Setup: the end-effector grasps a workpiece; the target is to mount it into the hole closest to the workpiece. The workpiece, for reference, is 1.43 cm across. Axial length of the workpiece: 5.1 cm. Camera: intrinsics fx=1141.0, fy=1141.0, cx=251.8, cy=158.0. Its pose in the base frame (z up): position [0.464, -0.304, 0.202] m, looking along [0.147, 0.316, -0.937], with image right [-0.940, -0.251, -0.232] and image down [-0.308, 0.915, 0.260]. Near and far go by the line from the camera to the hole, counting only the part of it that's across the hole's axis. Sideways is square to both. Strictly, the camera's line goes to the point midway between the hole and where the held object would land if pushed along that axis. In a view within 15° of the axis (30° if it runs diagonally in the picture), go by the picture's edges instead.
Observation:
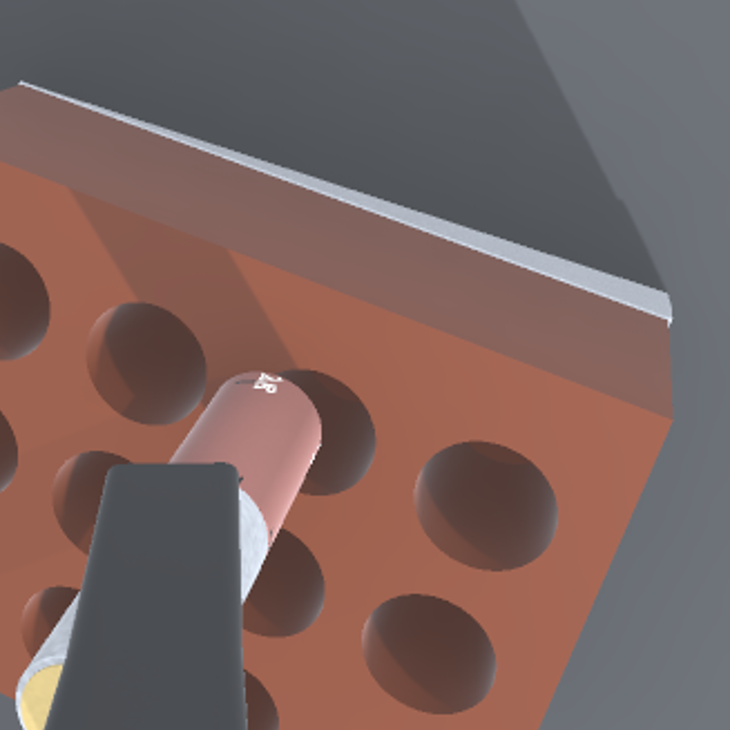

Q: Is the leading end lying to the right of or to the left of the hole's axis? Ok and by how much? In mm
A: left, 5.0 mm
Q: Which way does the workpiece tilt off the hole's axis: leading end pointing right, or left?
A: left
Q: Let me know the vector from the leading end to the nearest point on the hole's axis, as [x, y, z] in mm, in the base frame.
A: [-5.3, -0.3, 0.5]
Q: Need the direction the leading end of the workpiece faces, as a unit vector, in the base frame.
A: [-0.07, -0.09, -0.99]
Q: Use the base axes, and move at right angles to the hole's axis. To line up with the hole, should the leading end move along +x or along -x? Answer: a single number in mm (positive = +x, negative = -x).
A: -5.3
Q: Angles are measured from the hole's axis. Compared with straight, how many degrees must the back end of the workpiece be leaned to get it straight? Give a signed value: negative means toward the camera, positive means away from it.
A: -4°
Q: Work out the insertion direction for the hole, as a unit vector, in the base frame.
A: [-0.09, 0.00, -1.00]
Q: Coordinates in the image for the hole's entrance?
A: (308, 433)
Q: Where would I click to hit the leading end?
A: (267, 421)
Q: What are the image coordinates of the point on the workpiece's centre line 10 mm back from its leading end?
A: (240, 466)
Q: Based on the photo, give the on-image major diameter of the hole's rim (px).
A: 139 px
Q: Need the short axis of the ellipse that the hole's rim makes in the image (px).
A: 118 px
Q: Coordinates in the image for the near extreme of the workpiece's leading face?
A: (293, 381)
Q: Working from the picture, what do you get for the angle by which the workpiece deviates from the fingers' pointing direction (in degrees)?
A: 20 degrees
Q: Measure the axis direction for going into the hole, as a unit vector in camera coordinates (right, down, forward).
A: [0.32, -0.23, 0.92]
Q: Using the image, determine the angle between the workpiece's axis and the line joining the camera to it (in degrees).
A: 36 degrees
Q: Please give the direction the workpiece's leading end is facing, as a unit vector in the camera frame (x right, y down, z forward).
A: [0.32, -0.32, 0.89]
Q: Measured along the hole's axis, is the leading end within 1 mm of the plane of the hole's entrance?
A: yes
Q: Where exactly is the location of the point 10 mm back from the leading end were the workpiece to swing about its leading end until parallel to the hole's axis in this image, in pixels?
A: (240, 459)
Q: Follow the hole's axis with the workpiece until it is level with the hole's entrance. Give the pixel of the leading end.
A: (268, 419)
